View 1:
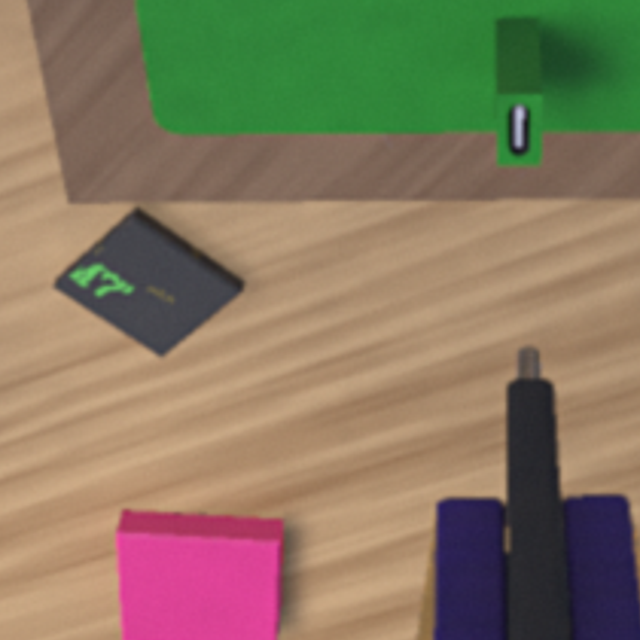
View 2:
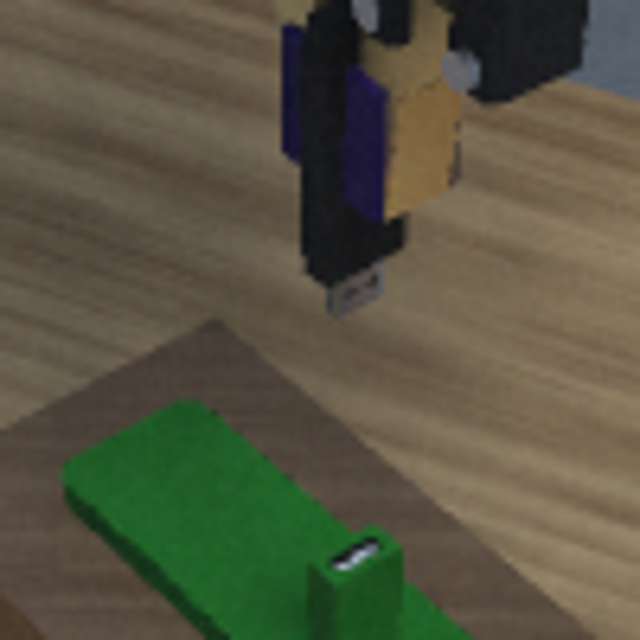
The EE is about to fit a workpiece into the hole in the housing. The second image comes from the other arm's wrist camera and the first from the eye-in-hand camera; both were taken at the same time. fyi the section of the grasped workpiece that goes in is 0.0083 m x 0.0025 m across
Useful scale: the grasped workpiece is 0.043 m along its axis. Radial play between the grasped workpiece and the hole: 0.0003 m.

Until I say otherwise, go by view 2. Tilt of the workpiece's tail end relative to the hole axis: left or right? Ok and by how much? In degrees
0°
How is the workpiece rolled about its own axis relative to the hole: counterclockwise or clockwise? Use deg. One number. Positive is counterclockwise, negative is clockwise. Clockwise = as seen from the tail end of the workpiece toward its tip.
0
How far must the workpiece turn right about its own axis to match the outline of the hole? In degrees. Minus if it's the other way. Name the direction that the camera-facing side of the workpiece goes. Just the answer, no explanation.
0
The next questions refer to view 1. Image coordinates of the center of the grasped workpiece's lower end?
[527, 372]
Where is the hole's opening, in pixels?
[519, 130]
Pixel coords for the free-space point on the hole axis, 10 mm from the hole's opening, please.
[520, 175]
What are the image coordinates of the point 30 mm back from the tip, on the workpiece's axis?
[537, 622]
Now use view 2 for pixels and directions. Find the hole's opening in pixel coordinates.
[355, 553]
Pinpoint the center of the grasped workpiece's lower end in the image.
[355, 303]
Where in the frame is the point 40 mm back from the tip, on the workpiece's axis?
[354, 24]
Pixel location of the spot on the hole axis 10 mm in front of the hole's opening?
[355, 502]
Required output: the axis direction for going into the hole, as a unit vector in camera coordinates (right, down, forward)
[0.02, 0.61, 0.79]
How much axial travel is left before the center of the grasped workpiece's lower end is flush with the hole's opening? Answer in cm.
4.44 cm
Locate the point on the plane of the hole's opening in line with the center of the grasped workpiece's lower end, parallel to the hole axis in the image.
[355, 554]
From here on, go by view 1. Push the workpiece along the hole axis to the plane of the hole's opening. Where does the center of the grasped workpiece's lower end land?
[519, 130]
